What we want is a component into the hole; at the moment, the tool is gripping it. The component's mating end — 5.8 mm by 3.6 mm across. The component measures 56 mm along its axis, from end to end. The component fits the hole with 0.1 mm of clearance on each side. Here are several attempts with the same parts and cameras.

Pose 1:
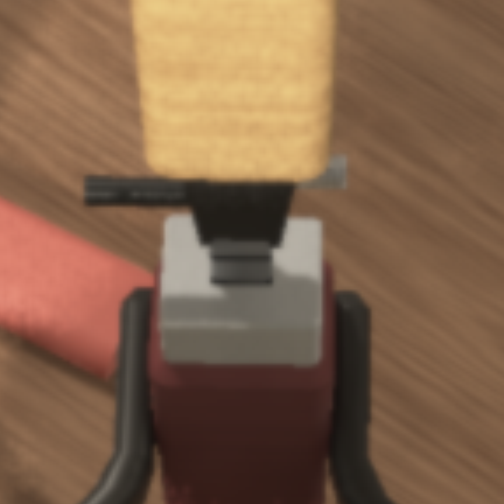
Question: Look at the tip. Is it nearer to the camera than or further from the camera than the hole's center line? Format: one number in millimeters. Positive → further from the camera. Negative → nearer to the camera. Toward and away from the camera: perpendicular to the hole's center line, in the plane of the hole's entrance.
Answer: 0.0

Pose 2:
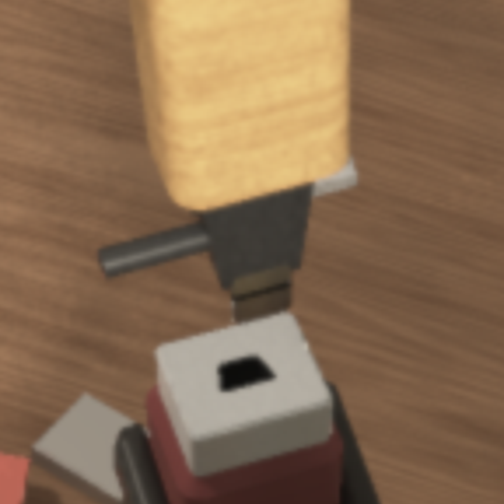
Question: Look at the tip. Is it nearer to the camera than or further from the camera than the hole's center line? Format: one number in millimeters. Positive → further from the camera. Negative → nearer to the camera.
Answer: -4.2

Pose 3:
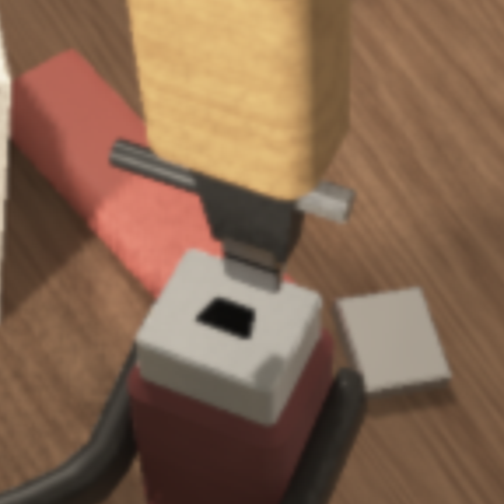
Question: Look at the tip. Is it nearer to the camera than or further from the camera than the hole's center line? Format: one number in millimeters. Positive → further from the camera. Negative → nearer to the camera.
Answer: -1.5

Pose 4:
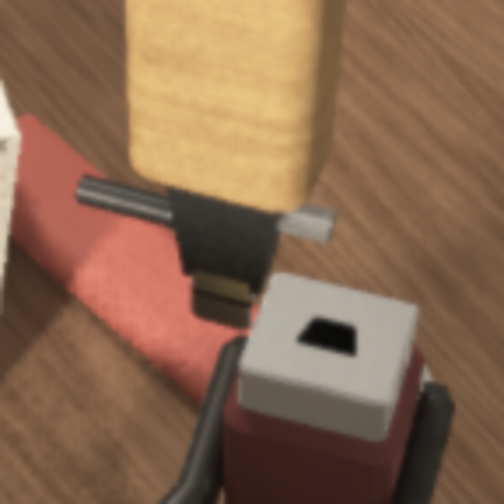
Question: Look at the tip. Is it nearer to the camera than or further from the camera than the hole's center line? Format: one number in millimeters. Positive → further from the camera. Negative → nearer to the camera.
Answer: -3.6

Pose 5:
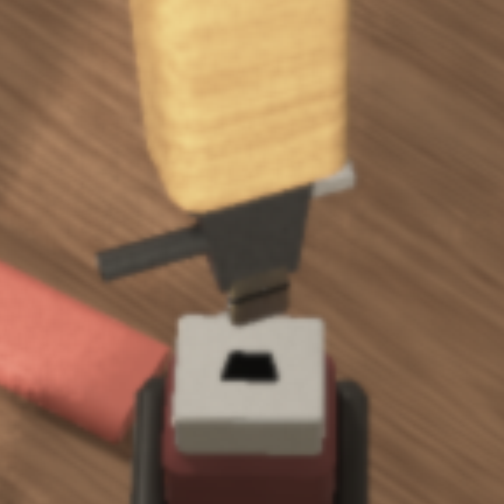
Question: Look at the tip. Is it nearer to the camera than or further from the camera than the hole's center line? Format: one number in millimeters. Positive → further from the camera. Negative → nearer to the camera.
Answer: -3.5

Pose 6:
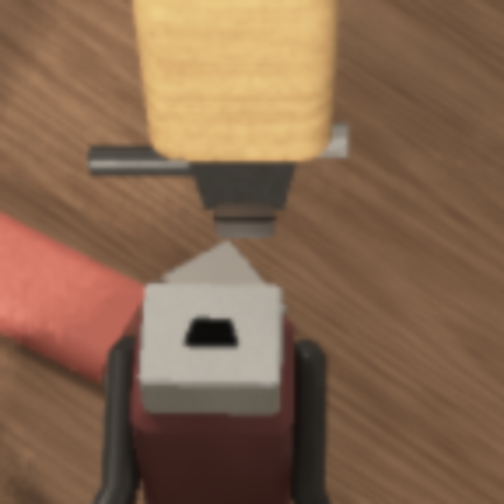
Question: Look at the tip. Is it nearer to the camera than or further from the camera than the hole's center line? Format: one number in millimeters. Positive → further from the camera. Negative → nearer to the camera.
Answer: -1.3

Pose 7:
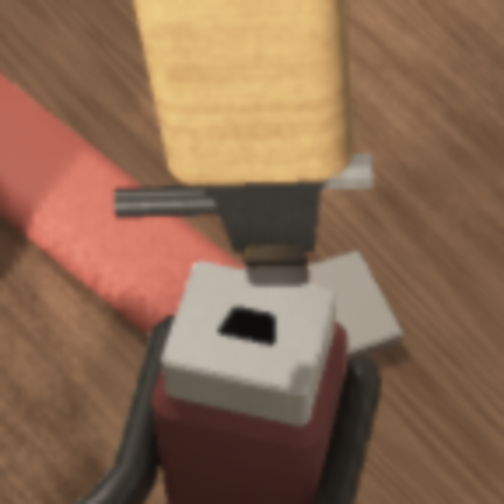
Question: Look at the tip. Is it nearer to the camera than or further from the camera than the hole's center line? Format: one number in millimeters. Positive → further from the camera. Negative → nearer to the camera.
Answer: -0.9

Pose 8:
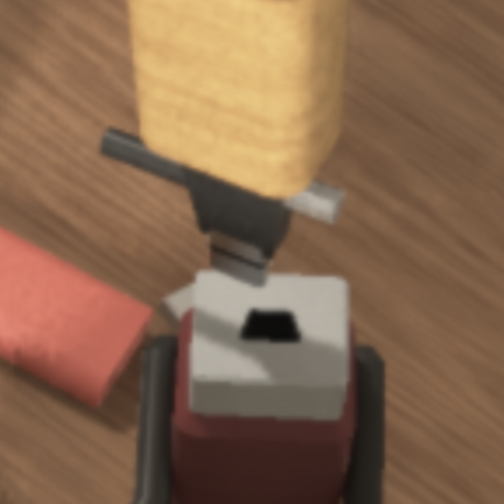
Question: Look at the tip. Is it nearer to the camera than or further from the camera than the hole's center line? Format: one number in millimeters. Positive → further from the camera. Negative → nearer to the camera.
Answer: 1.9
